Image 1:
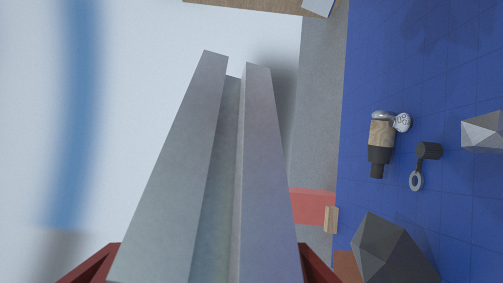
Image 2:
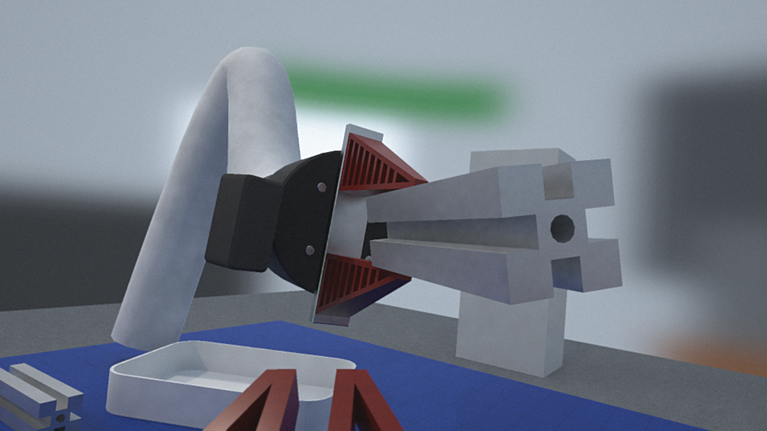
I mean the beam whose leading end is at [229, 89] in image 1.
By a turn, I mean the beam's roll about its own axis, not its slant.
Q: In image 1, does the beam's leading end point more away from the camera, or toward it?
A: Away
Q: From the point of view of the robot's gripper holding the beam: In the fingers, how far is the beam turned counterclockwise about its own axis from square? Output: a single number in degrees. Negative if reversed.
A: -16
